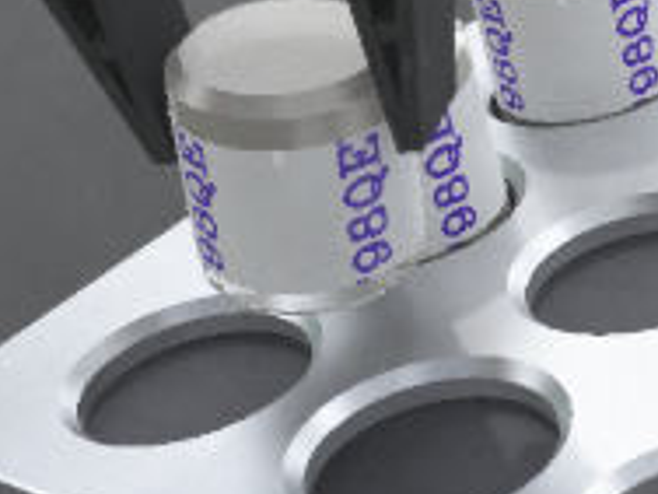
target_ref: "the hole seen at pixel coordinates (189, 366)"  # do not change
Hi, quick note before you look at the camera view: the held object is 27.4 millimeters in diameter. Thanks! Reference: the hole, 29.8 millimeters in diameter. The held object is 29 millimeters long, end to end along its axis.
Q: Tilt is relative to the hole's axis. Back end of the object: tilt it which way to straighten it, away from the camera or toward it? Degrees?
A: Away from the camera, 6°
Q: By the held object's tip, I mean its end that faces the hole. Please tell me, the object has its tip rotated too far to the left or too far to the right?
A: Too far to the left.
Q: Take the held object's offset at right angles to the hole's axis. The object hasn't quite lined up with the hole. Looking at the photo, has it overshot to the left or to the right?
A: It has overshot to the right.
